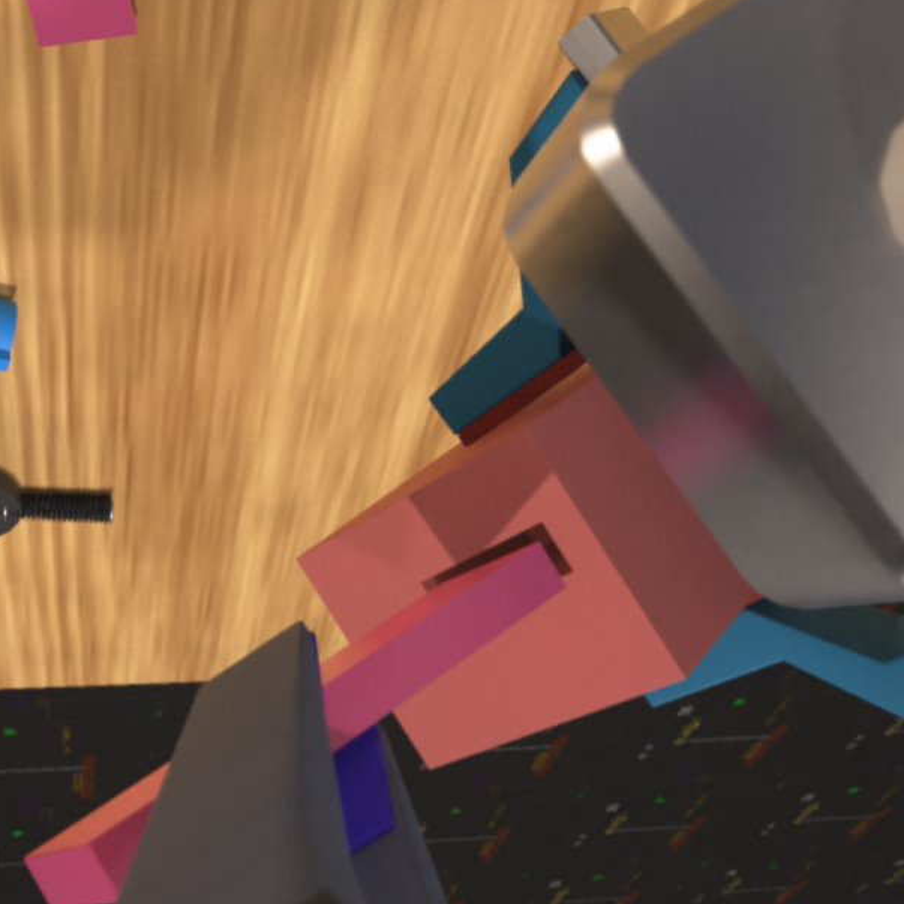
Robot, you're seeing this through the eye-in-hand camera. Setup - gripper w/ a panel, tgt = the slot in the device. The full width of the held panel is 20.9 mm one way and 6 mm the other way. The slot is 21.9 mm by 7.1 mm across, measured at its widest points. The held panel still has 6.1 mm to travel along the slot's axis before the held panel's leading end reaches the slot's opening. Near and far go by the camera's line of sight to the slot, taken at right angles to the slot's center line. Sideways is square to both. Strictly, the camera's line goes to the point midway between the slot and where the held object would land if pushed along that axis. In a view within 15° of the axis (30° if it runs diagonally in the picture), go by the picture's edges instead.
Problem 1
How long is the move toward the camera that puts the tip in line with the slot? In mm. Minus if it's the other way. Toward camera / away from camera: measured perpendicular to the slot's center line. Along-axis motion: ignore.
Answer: -5.4
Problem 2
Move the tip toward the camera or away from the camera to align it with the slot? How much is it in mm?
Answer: away, 5.4 mm
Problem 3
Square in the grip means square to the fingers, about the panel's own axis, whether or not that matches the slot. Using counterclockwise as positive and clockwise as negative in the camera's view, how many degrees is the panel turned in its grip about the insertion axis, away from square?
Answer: +10°
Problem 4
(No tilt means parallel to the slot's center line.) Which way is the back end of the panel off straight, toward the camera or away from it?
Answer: Away from the camera, by 13°.
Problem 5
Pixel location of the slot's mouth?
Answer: (493, 577)
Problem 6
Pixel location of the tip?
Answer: (501, 584)
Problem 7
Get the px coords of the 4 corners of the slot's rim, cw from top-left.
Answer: (420, 582), (541, 521), (573, 571), (449, 627)
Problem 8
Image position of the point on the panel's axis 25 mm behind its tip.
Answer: (350, 687)
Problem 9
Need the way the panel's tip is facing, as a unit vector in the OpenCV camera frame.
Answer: [0.75, -0.40, 0.53]
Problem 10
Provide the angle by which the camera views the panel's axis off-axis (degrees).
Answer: 53°
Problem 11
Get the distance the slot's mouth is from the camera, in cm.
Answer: 17.7 cm
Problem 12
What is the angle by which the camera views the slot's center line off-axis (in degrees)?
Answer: 40°
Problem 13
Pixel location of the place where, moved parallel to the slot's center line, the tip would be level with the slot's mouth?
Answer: (526, 563)
